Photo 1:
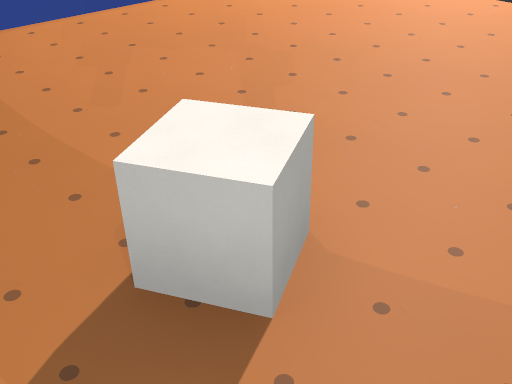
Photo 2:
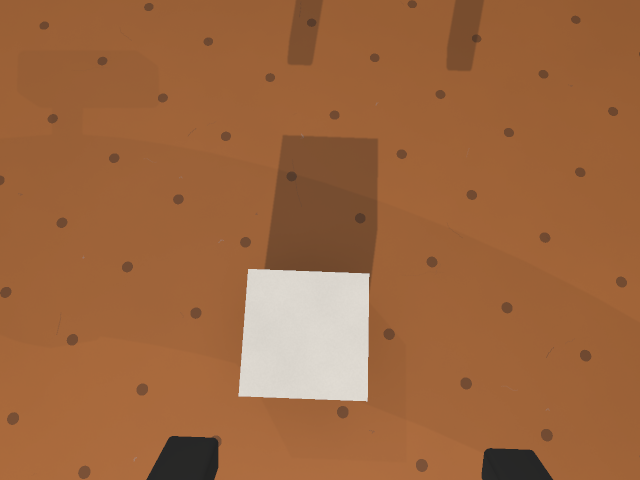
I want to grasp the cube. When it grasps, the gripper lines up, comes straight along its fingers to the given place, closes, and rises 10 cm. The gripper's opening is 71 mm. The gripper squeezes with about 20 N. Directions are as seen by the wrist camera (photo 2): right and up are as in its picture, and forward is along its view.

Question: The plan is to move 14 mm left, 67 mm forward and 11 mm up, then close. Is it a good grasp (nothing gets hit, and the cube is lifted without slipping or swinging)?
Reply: No.

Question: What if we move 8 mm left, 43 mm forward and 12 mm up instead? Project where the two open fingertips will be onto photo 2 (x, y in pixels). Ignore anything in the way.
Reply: (222, 363) and (416, 371)

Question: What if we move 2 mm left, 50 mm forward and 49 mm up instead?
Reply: (242, 261) and (429, 268)

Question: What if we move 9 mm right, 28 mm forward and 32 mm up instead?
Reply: (265, 317) and (478, 325)

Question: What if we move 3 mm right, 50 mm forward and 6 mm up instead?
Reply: (256, 374) and (443, 381)
